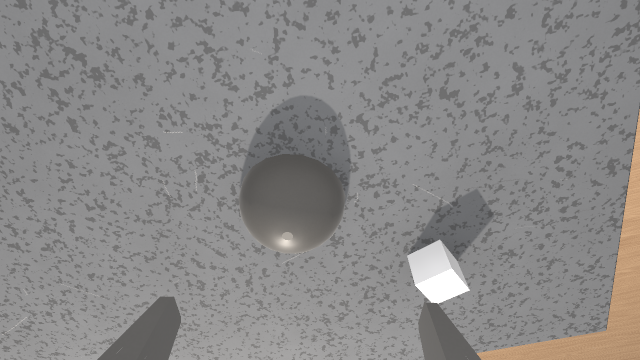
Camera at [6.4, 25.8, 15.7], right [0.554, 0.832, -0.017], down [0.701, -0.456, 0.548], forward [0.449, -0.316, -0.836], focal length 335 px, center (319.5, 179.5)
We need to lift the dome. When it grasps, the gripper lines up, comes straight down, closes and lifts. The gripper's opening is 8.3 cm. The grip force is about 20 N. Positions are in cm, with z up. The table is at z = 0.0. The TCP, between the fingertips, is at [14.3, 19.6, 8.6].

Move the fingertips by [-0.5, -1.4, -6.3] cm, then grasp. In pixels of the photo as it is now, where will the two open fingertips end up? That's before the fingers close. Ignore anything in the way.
[197, 202] and [361, 206]

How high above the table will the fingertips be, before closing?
2.2 cm

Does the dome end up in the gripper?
No

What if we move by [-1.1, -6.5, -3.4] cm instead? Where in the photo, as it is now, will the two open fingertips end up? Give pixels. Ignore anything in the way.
[91, 278] and [266, 282]

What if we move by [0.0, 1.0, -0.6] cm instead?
[203, 282] and [444, 288]

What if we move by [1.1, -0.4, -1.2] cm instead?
[203, 297] and [416, 302]

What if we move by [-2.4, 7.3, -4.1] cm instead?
[319, 95] and [562, 100]

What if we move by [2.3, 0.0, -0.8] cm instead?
[228, 319] and [440, 324]

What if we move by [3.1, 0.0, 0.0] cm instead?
[237, 350] and [455, 355]

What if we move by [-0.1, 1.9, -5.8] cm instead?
[249, 184] and [427, 187]
